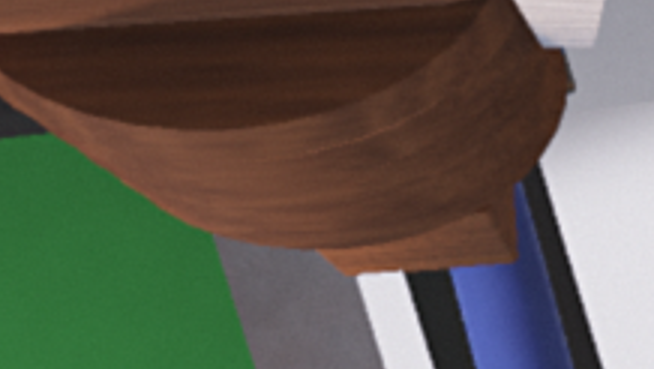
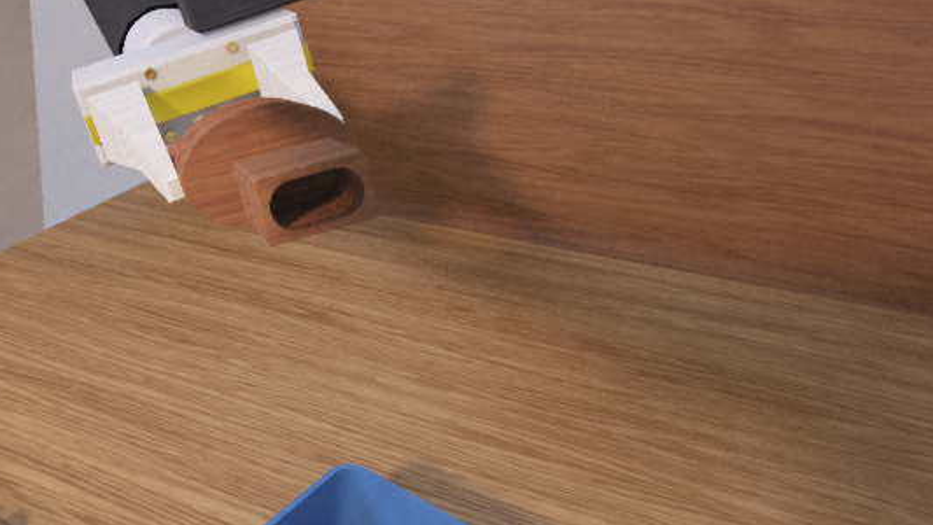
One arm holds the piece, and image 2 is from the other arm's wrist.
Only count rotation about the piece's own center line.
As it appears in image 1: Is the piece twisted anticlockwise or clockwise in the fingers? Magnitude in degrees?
Anticlockwise, 5°
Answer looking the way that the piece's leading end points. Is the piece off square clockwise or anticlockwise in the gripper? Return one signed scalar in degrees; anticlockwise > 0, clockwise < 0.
5
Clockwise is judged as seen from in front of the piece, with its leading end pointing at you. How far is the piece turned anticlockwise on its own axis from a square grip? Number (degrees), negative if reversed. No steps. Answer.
-5
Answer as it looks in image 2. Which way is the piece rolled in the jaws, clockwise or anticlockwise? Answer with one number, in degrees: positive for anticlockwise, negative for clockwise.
-5
